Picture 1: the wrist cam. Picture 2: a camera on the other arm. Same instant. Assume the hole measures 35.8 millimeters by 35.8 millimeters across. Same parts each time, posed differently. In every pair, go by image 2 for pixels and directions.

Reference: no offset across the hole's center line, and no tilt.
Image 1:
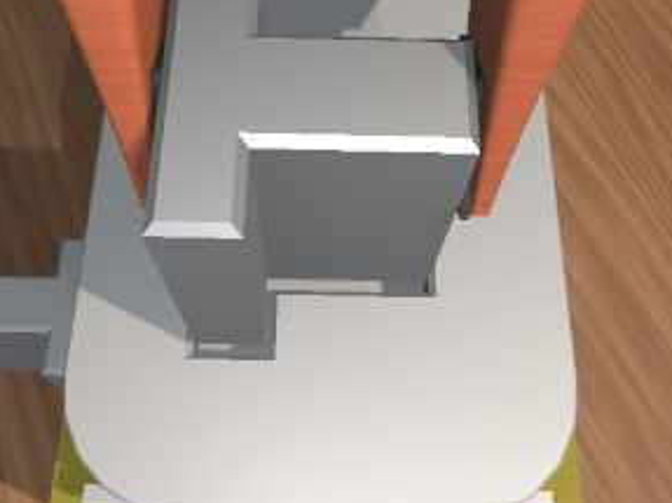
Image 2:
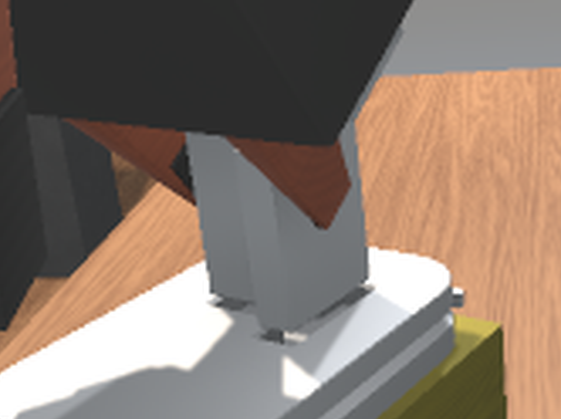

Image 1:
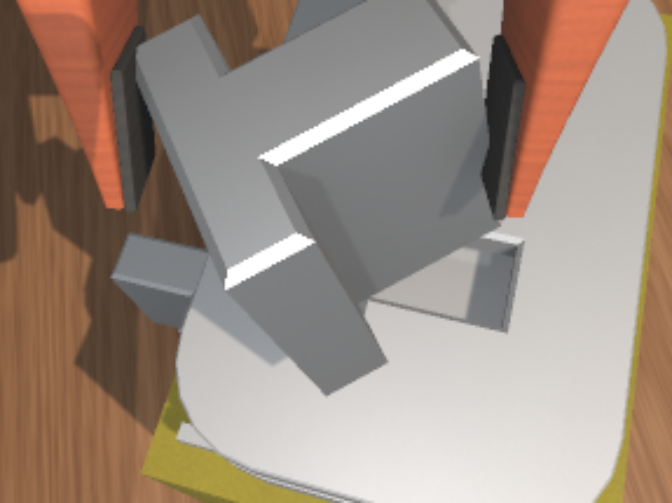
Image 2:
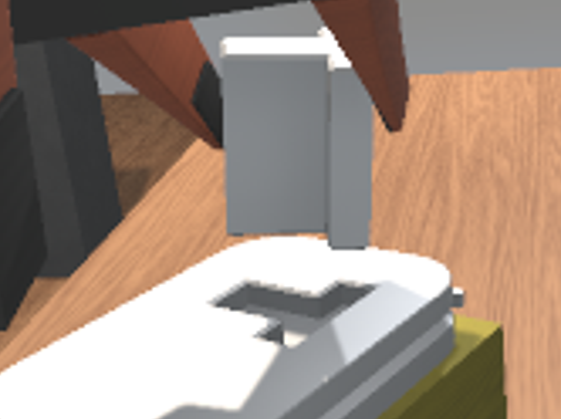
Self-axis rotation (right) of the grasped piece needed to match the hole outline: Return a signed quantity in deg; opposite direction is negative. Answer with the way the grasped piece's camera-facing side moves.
-41
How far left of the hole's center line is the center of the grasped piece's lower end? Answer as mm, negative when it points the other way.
-6
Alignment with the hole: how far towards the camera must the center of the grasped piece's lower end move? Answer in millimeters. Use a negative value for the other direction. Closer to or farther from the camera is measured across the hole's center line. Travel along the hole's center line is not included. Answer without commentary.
2
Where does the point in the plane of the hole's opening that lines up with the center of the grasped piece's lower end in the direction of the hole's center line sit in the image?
(303, 295)
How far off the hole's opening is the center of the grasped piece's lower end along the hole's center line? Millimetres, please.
20 mm

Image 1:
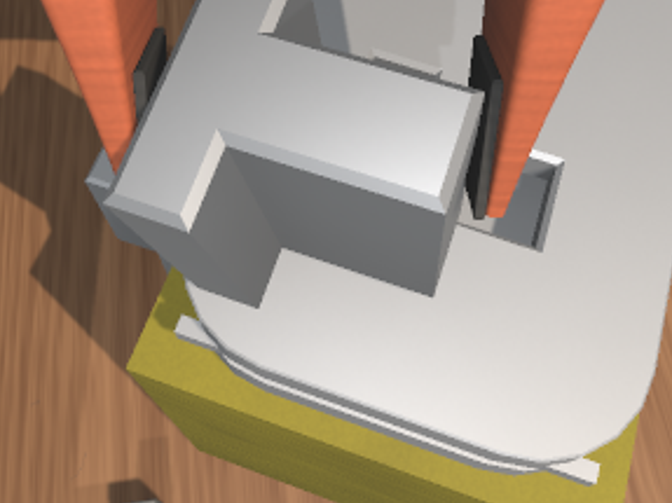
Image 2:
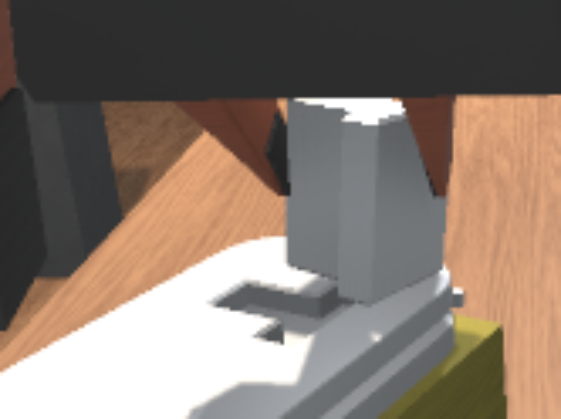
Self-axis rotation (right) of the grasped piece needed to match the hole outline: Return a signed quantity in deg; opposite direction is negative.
1
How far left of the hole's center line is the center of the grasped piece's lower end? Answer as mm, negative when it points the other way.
-20
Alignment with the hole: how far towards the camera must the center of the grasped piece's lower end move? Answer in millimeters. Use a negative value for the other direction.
4
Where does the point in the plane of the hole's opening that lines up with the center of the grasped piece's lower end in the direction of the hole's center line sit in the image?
(354, 286)
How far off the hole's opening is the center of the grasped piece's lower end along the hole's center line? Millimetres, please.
3 mm

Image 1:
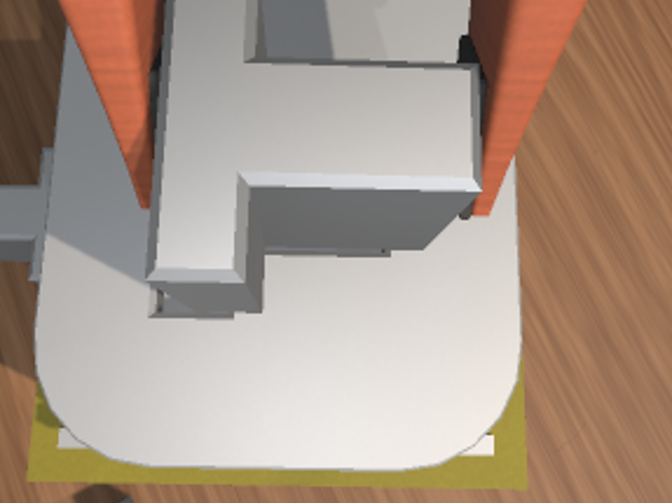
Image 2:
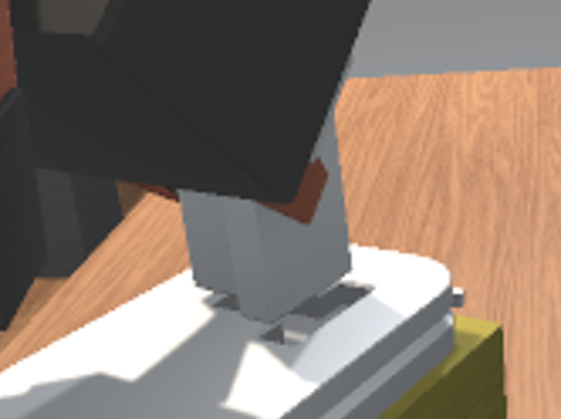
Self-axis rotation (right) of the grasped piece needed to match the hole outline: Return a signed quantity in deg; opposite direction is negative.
0
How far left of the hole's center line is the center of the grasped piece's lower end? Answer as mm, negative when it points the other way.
4
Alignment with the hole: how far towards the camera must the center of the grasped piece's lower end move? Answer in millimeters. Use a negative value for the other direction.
5
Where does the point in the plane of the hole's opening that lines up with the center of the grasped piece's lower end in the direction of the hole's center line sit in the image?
(263, 297)
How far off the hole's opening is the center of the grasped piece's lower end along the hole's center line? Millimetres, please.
2 mm

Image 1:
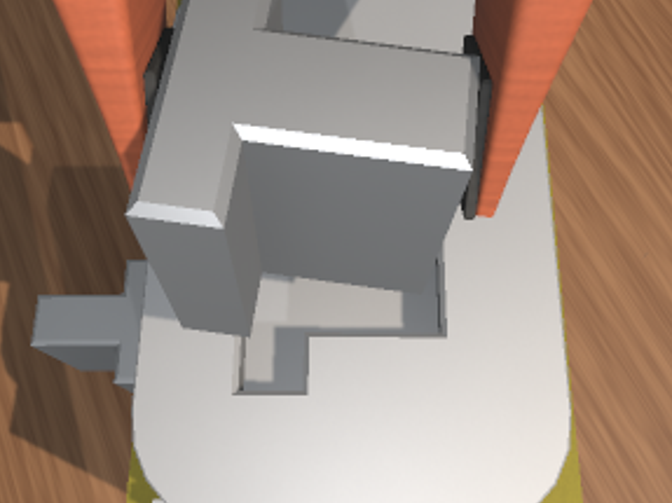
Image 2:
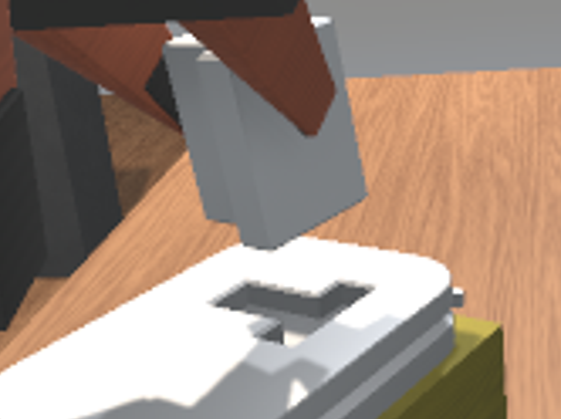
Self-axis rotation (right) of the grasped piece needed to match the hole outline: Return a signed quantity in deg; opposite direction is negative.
7
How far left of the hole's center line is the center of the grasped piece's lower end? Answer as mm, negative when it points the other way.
-1
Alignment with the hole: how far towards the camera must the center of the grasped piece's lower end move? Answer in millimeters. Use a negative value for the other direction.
-3
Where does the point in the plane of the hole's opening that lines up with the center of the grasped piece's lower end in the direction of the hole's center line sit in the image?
(284, 307)
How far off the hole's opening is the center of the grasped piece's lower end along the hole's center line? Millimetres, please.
24 mm

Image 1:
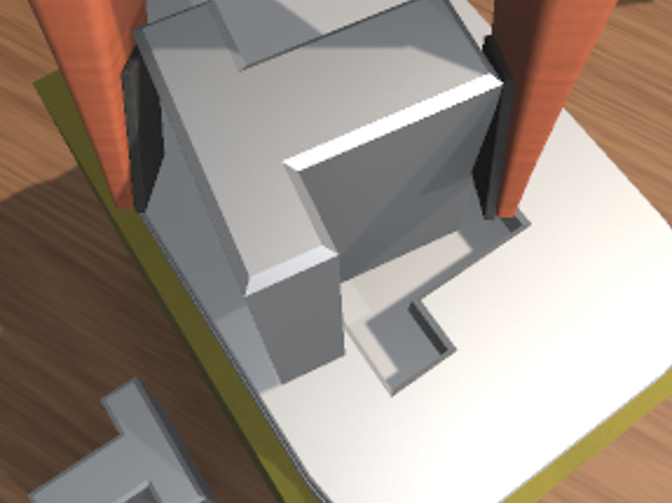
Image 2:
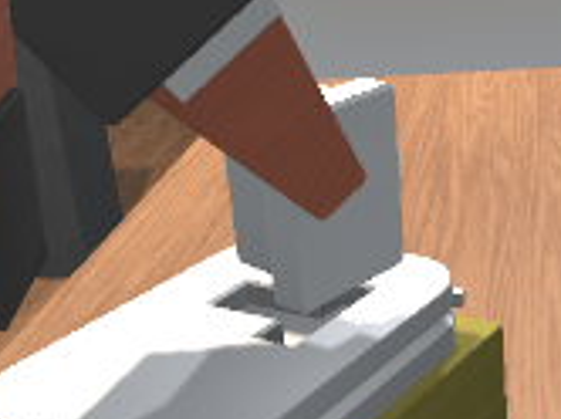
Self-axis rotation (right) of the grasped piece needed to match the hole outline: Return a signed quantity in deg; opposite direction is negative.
9
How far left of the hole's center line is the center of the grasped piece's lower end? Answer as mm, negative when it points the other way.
-8
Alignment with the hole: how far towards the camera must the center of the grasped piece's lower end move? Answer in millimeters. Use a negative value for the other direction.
-12
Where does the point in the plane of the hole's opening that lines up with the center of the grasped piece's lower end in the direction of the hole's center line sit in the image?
(312, 317)
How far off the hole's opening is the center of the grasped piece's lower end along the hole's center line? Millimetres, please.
13 mm
